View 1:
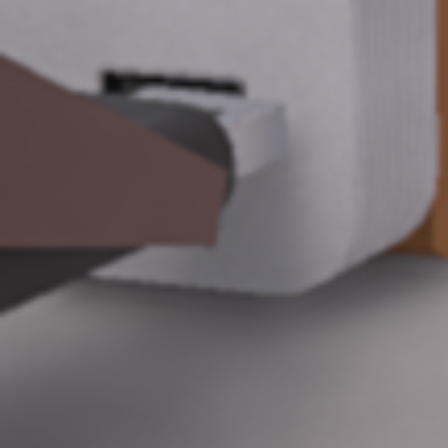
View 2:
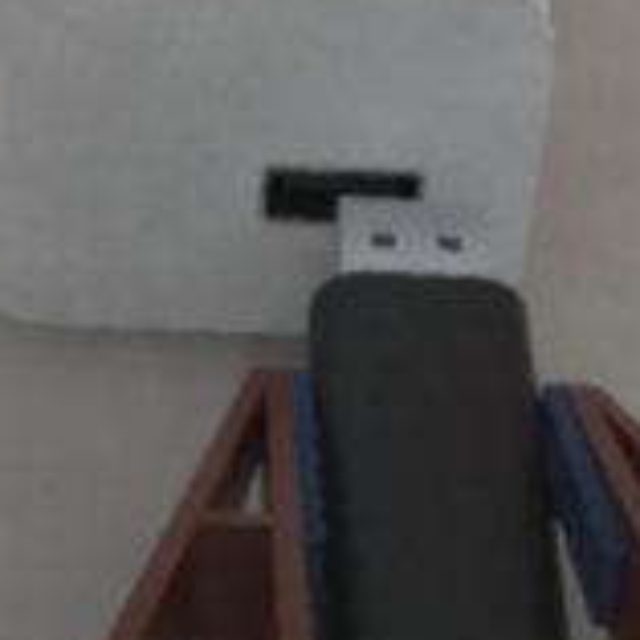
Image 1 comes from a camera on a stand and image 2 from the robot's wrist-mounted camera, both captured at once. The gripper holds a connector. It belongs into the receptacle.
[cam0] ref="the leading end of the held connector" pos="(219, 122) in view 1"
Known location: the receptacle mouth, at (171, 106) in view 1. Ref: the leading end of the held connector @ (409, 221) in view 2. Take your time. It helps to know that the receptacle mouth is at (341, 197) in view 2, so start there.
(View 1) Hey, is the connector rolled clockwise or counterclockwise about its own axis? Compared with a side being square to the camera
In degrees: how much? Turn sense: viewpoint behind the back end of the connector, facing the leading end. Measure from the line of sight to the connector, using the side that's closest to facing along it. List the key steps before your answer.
Across its leading end, its midline runs from (218, 94) to (219, 149)
Square to the camera, that would run from (207, 95) to (230, 148)
So it's rolled about 25° clockwise
Answer: Clockwise, 25°

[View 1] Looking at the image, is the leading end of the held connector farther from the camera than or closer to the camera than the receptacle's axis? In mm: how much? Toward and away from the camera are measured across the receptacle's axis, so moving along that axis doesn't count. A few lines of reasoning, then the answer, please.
View 1: leading end at (219, 122), receptacle at (171, 106)
View 2: leading end at (409, 221), receptacle at (341, 197)
Let g be the gap along the axis, d the offset away from view 1's camera, and s the offset downward in view 1
s ≈ 2.5 mm
In view 1 it looks -2.9 mm out along the axis: 0.54 g + 0.84 d - 0.01 s = -2.9
In view 2 it looks 5.5 mm across the axis (right is positive): -0.95 d + 0.31 s = 5.5
Solving: g = 2.4 mm, d = -5.0 mm
Answer: Closer, 5.0 mm

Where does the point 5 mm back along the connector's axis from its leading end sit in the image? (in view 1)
(186, 135)

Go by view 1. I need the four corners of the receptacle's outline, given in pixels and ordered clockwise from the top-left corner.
(100, 69), (241, 81), (243, 143), (103, 130)

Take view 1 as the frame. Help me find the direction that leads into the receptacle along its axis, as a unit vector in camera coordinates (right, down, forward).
[0.25, -0.21, 0.94]

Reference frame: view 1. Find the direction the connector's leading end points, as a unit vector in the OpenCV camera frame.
[0.25, -0.21, 0.94]

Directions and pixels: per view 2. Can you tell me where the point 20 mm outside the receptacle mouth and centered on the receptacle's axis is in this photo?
(345, 356)

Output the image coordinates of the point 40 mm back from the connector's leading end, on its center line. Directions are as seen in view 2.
(436, 586)

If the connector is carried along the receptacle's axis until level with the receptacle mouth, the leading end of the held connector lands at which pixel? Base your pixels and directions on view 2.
(408, 203)

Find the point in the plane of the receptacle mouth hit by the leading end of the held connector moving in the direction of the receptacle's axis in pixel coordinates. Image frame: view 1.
(234, 115)

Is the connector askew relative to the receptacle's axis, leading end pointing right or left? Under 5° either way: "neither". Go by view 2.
neither

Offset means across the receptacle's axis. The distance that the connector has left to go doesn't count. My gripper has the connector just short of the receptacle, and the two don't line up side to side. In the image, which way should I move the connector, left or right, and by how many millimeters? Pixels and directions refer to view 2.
Left, 5.5 mm

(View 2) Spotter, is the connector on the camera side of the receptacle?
No

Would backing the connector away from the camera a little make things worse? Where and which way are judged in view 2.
Yes

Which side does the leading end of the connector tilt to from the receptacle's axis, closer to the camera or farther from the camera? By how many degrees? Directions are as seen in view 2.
0°
